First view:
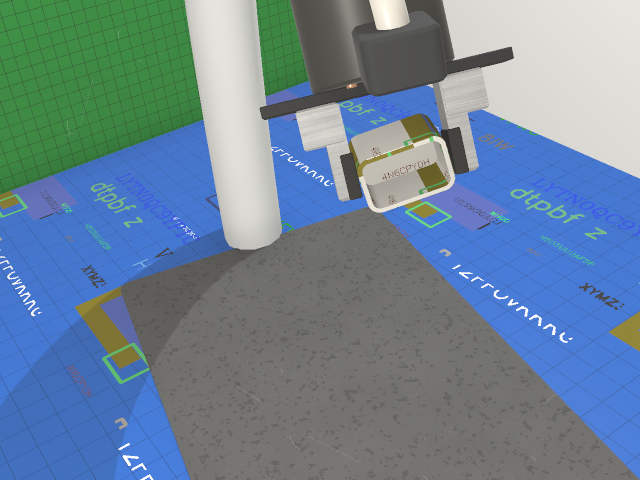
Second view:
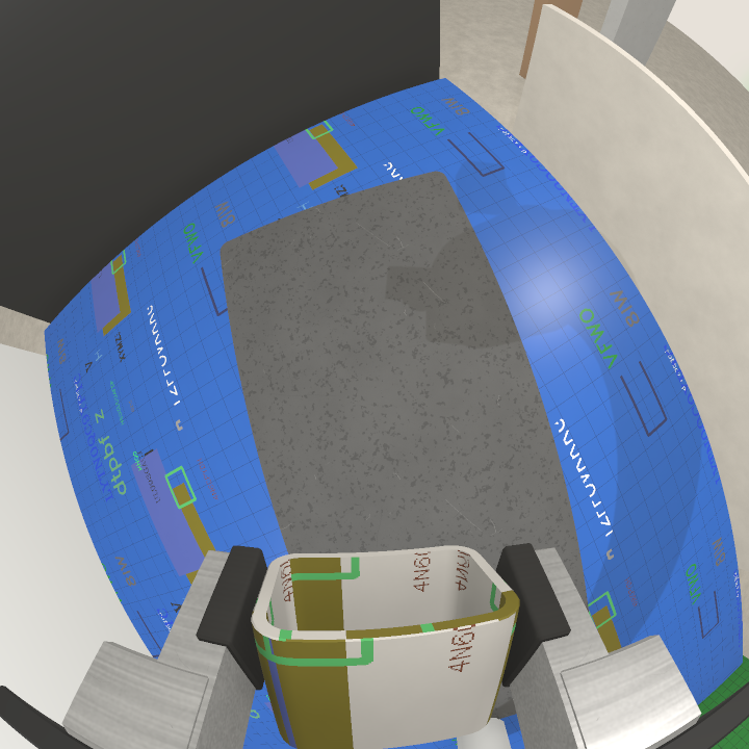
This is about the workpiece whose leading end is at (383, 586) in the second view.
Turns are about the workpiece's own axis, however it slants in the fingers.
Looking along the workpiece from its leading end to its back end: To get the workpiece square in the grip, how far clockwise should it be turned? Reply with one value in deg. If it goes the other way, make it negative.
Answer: 6

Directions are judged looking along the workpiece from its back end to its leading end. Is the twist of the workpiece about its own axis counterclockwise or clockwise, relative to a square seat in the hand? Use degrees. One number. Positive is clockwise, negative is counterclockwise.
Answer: 6
